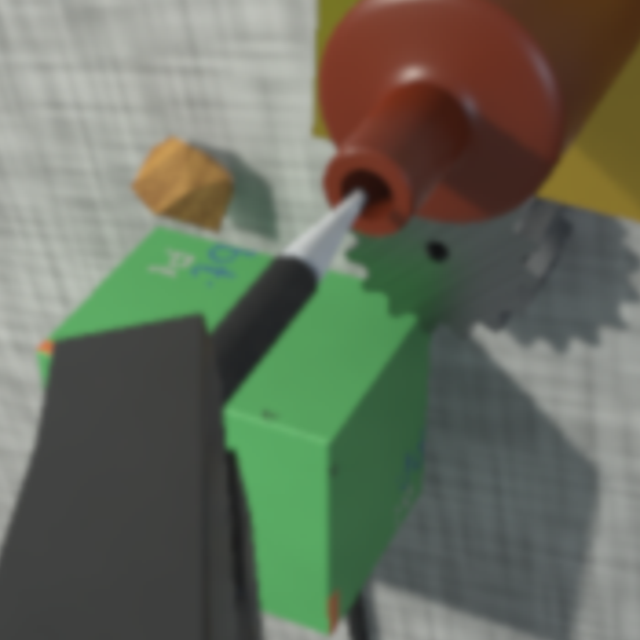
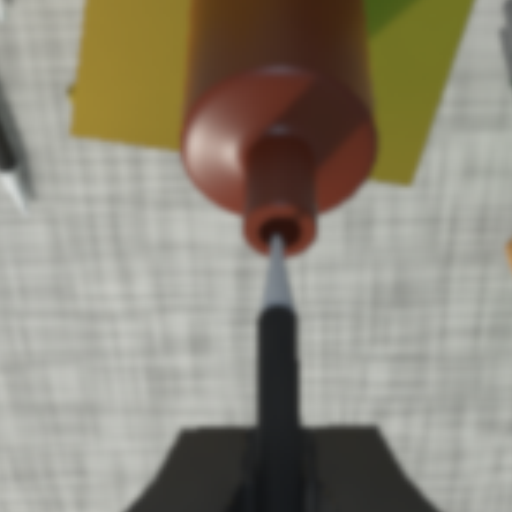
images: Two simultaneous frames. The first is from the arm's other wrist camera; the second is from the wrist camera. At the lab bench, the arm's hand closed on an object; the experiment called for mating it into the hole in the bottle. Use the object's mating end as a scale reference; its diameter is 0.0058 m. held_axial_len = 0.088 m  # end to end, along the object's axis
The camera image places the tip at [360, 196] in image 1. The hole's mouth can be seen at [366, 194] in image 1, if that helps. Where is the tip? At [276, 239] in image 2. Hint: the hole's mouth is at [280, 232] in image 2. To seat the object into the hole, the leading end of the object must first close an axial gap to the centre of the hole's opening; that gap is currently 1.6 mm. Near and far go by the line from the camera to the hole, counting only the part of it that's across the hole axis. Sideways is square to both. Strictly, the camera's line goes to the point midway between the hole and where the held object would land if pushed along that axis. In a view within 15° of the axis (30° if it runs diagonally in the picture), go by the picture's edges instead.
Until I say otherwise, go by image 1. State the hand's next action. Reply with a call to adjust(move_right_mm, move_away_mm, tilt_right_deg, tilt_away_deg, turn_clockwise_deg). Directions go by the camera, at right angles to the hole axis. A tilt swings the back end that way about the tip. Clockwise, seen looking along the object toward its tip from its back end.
adjust(0.5, 0.4, 0, 0, 0)
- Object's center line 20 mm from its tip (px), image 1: [285, 286]
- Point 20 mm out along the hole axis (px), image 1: [293, 283]
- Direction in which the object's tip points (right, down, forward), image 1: [0.50, -0.62, 0.61]
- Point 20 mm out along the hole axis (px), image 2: [281, 320]
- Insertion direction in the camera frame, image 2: [-0.01, -0.68, 0.73]
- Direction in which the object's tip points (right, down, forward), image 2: [-0.01, -0.68, 0.73]
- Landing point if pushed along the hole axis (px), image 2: [276, 233]
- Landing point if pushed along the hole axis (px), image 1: [365, 190]
